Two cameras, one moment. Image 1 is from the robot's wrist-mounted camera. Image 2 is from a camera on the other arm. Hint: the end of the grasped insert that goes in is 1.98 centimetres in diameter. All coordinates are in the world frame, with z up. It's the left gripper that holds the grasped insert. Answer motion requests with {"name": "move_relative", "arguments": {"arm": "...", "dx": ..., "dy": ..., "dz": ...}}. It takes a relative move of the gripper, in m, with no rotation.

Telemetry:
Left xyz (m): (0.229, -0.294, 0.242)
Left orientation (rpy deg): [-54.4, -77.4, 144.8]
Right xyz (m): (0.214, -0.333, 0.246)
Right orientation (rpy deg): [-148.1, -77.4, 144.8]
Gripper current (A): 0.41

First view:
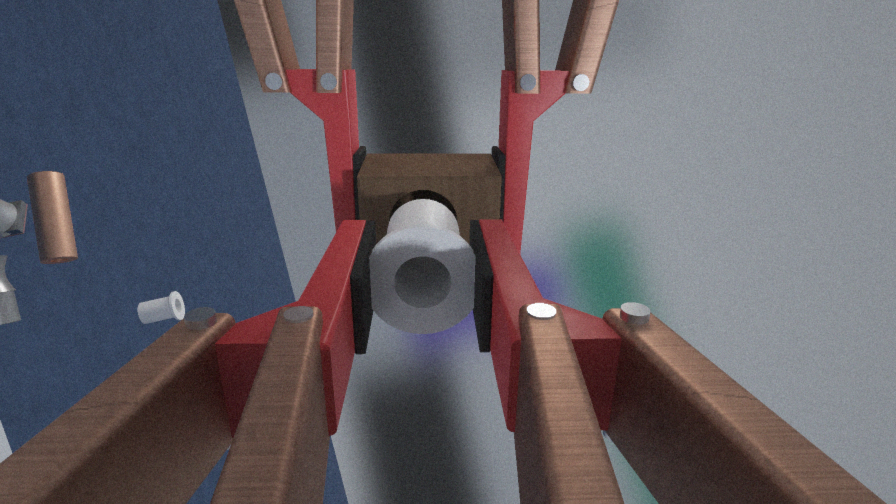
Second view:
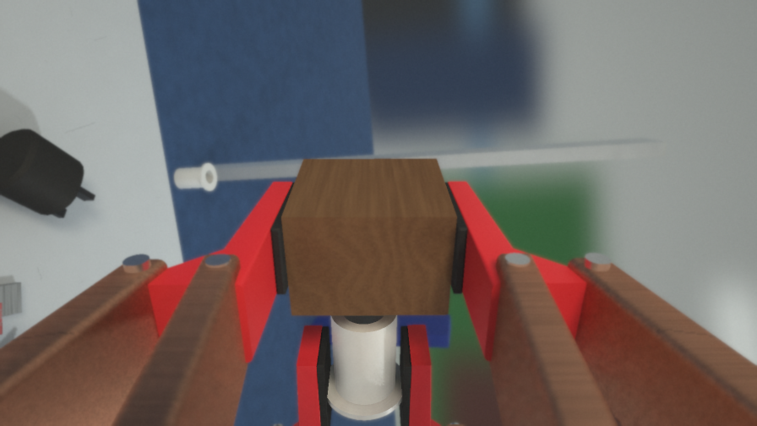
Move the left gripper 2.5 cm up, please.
{"name": "move_relative", "arguments": {"arm": "left", "dx": 0.000, "dy": 0.000, "dz": 0.025}}
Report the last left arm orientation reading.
[-54.4, -77.4, 144.8]
